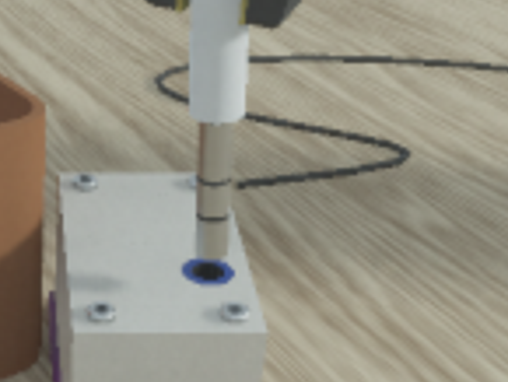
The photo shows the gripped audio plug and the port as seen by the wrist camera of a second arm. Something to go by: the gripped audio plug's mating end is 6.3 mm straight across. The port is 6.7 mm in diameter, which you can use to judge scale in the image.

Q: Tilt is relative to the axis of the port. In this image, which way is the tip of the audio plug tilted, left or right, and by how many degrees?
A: Right, 3 degrees

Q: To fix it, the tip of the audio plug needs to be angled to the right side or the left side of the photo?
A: It needs to be angled to the left side.

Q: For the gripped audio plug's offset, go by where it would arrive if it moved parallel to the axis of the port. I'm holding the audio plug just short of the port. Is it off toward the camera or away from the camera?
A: It's off toward the camera.
